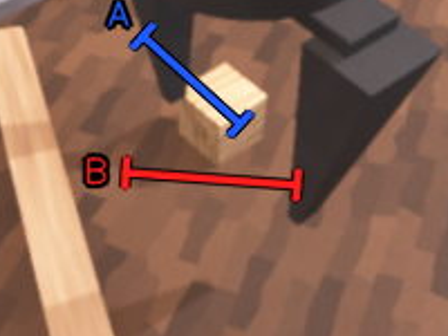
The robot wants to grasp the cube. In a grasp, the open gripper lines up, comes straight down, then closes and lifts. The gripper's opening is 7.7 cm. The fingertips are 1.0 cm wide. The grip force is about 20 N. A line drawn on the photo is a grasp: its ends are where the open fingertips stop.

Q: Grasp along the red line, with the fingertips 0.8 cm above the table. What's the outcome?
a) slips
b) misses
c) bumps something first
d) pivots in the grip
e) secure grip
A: b
